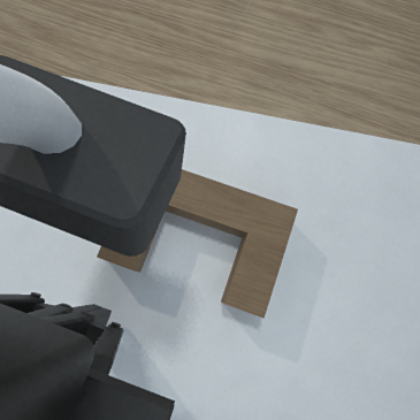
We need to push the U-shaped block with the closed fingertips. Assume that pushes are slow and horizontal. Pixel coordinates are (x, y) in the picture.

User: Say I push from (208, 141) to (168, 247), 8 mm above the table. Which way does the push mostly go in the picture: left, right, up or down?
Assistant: down

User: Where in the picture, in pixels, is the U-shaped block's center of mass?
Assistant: (201, 226)

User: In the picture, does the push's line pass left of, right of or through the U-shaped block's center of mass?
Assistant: Left of it

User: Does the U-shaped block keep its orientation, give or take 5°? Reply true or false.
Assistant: false
